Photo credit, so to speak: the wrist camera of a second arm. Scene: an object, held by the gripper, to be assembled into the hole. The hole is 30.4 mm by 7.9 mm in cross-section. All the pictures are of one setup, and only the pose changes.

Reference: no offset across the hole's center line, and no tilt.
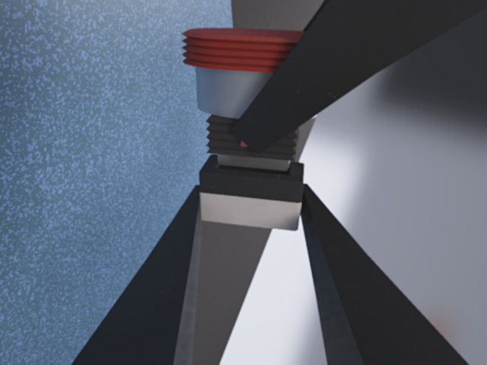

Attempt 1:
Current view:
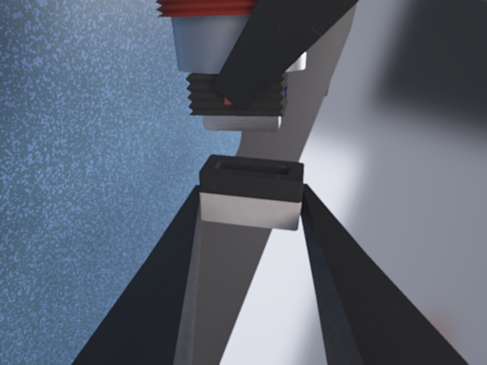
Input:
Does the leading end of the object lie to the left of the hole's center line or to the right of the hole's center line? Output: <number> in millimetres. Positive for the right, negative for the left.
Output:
-5.4

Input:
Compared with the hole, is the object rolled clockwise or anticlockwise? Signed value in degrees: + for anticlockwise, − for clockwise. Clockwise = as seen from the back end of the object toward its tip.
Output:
0

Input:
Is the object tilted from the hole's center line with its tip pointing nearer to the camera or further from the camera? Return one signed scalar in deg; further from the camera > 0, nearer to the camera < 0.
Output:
-1

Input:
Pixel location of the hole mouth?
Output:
(253, 167)

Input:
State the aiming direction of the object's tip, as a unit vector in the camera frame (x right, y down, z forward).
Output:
[0.03, 0.90, 0.42]

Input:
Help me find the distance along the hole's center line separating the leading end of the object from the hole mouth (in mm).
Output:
18.1

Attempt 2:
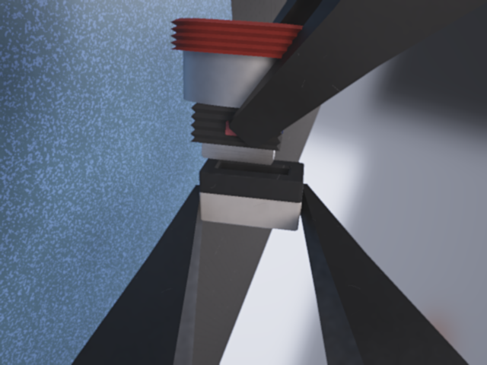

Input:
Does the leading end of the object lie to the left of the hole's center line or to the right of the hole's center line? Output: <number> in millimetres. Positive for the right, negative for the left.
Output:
-6.8

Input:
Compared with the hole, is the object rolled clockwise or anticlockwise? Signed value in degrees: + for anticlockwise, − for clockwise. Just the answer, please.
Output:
1

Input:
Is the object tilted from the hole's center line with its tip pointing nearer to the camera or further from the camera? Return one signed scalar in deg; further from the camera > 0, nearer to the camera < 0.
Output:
-7

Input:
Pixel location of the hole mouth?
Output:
(253, 167)

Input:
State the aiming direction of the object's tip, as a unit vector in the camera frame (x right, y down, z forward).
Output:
[-0.07, 0.94, 0.33]

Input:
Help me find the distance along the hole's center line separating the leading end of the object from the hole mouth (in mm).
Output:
3.8

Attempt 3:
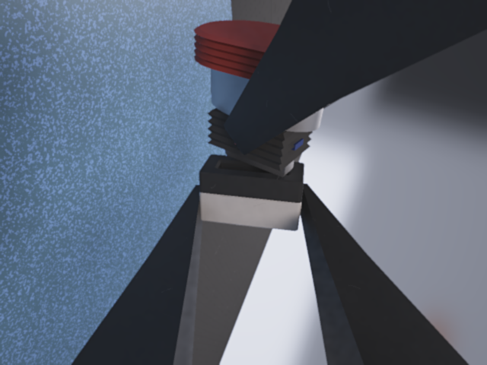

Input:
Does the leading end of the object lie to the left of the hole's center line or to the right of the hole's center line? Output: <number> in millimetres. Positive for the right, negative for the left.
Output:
1.7

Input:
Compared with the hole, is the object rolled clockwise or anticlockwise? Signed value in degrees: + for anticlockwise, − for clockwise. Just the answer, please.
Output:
-24

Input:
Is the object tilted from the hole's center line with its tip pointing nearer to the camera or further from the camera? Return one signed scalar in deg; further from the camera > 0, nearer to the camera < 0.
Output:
7

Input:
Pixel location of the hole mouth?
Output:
(253, 167)

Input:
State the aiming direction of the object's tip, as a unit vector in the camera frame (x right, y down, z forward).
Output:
[-0.06, 0.83, 0.55]

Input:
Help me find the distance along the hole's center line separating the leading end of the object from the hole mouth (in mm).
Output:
1.8

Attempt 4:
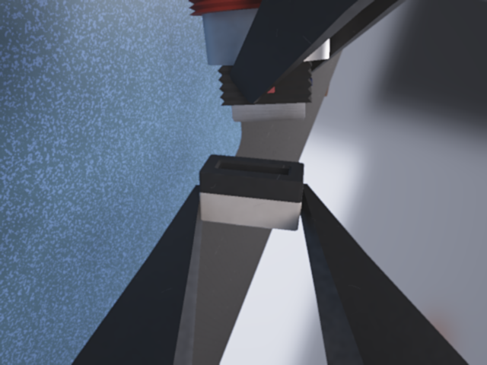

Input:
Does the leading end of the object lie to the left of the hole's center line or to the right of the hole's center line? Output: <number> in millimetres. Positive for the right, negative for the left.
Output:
5.5

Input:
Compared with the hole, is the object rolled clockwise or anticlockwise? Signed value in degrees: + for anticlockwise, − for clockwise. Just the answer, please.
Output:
1

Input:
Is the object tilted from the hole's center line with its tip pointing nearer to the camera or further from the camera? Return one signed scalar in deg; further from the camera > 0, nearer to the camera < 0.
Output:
-4

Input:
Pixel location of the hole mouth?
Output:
(253, 167)

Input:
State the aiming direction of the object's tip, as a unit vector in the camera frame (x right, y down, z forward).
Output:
[0.06, 0.93, 0.37]

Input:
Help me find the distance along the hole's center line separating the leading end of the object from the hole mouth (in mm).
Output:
19.7

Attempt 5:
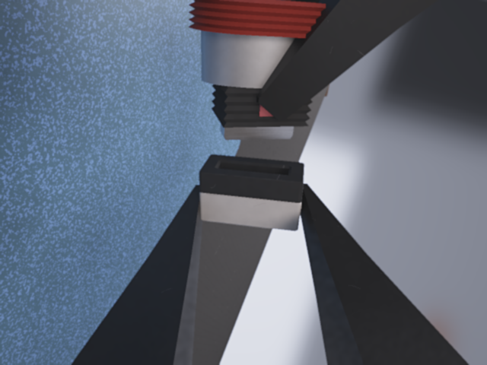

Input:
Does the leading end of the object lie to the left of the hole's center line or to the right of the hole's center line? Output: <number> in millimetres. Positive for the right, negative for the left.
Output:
0.5

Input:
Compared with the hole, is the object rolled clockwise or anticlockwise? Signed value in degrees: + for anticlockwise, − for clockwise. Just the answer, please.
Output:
24

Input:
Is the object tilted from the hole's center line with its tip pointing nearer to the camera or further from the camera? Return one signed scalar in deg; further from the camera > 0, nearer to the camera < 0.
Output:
0

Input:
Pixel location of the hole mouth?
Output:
(253, 167)

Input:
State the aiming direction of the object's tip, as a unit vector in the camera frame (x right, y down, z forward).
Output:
[-0.07, 0.89, 0.45]

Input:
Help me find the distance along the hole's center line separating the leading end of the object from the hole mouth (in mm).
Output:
12.3
